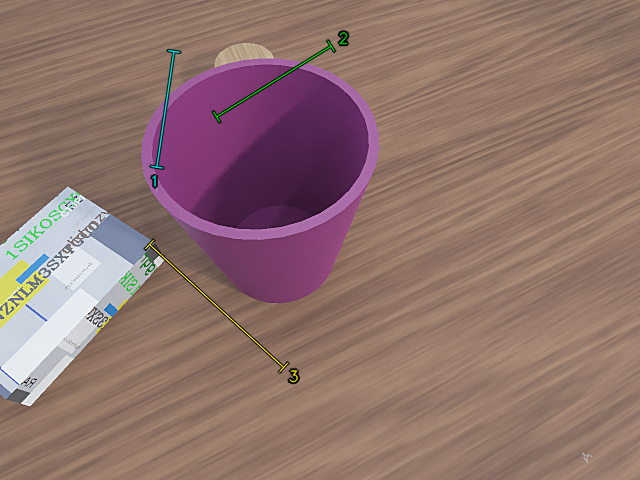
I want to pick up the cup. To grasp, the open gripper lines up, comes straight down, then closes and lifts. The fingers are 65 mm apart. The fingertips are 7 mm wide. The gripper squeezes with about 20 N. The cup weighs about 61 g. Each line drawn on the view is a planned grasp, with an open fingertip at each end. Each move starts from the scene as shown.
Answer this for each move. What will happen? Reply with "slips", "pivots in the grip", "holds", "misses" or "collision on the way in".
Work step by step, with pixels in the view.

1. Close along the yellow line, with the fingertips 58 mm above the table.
Open fingertips: (149, 244) and (283, 367)
Way in: clear.
Between the pads: nothing. They close 5 mm to the side of it.
Answer: misses

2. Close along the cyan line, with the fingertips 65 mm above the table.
Open fingertips: (174, 51) and (156, 167)
Way in: a finger hits the cup at (146, 145).
Answer: collision on the way in
